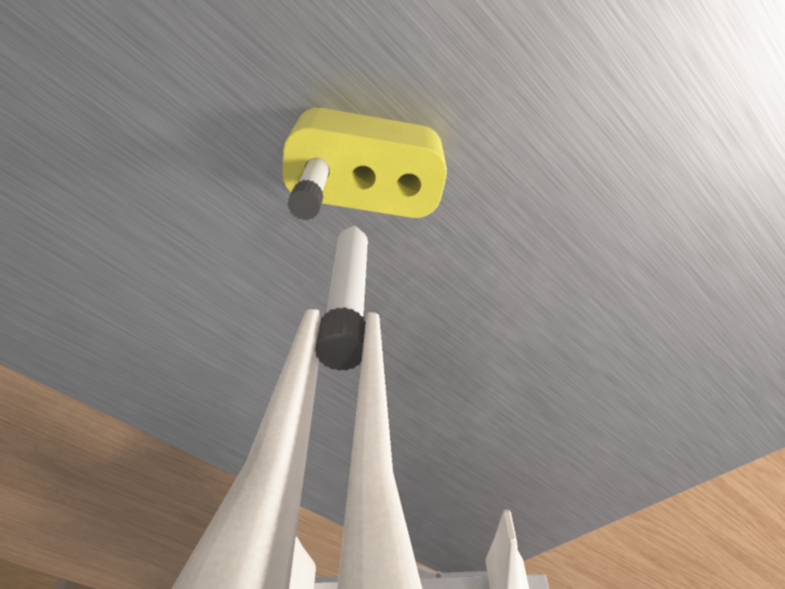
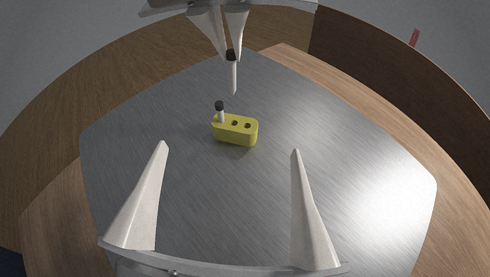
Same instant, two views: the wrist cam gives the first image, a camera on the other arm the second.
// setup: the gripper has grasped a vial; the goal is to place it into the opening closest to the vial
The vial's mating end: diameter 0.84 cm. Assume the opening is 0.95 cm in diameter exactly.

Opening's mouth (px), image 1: [363, 177]
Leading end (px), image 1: [354, 229]
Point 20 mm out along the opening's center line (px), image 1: [359, 200]
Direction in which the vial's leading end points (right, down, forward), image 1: [-0.01, -0.58, 0.81]
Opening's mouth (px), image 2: [234, 122]
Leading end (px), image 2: [232, 94]
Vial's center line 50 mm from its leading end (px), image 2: [231, 54]
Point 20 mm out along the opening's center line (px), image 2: [233, 111]
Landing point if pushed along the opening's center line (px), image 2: [234, 121]
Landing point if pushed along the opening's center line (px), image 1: [363, 171]
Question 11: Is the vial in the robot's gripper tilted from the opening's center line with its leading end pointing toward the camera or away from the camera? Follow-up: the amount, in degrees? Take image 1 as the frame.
Away, 1°
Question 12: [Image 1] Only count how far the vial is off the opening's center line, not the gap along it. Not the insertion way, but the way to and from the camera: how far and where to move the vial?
2.2 mm farther from the camera
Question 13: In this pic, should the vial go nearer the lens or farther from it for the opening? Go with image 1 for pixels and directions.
Farther
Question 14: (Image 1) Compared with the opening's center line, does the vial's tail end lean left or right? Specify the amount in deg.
Right, 2°
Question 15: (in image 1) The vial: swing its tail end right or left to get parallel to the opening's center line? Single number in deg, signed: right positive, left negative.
-2
